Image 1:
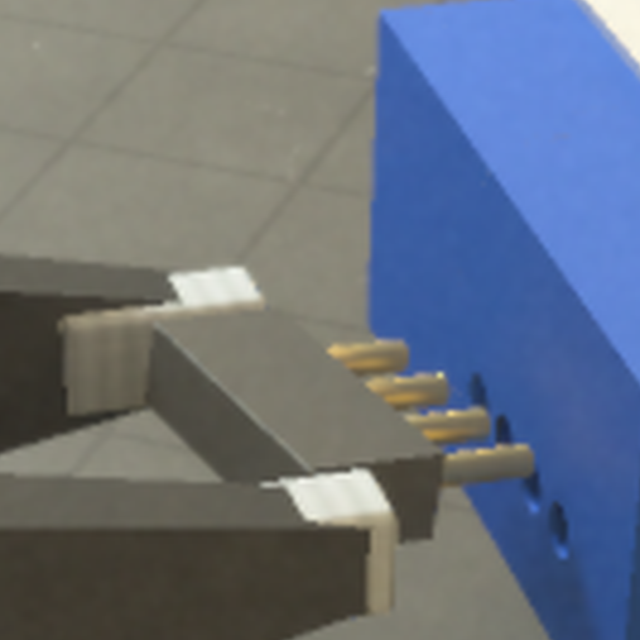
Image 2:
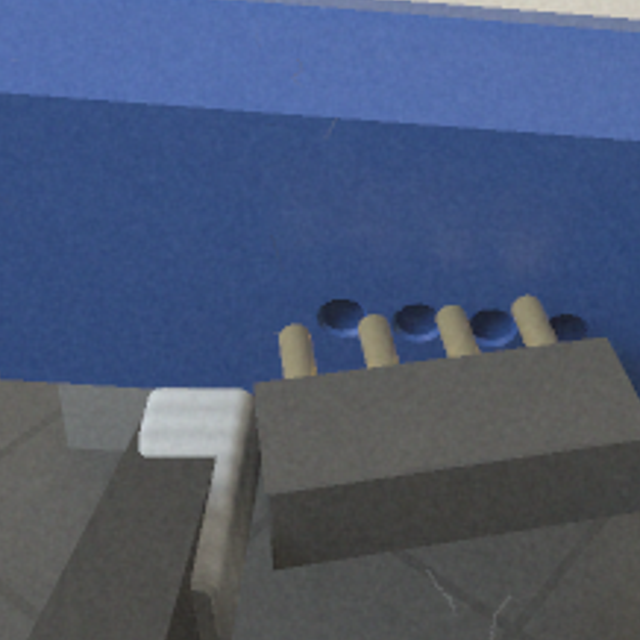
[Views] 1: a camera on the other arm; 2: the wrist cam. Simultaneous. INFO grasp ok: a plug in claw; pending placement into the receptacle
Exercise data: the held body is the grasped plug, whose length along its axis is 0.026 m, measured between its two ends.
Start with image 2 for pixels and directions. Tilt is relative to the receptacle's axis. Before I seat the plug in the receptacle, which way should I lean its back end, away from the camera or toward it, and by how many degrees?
Away from the camera, by 8 degrees.
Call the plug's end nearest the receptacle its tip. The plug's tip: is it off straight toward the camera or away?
Away, by 8°.
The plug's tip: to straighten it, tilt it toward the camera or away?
Toward, by 8°.
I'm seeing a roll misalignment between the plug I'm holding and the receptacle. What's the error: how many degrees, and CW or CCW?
4° CCW
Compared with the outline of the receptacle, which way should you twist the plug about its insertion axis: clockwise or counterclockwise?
Twist it clockwise.
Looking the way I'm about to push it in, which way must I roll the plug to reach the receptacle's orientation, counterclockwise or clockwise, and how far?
Clockwise, 4°.
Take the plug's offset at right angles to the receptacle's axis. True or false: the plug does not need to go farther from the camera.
False
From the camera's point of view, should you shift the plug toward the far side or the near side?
The far side
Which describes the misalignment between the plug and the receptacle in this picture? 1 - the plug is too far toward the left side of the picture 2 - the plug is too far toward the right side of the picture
1
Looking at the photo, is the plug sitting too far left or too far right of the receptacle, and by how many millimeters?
Too far left, 4.4 mm
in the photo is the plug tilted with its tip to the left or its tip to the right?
left
